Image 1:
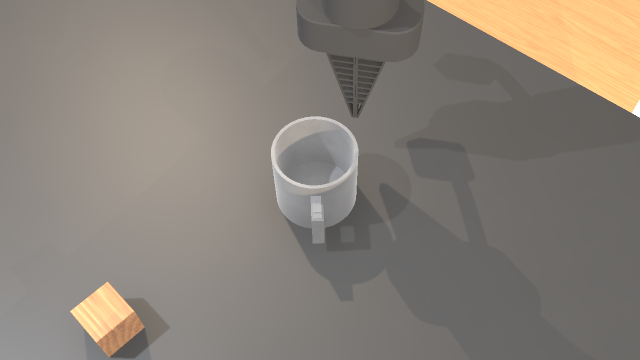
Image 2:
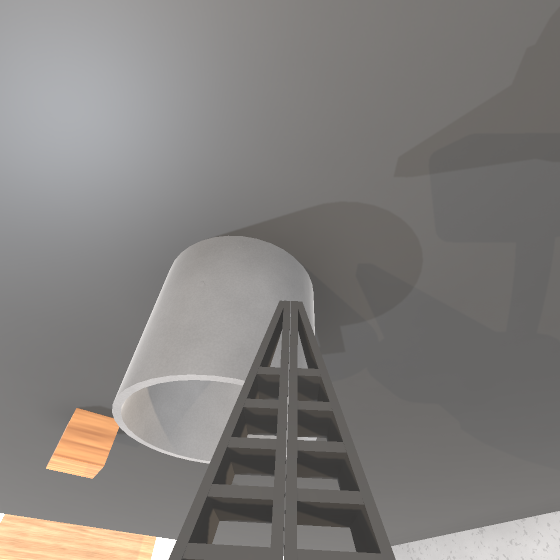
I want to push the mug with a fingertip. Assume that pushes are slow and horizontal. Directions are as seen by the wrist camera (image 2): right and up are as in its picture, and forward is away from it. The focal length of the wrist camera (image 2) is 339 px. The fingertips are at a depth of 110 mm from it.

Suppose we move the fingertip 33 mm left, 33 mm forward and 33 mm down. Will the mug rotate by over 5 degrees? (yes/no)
yes

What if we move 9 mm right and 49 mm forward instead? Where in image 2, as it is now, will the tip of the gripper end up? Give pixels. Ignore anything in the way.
(306, 300)

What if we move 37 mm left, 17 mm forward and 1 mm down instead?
(190, 310)

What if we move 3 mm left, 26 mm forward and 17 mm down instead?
(280, 346)
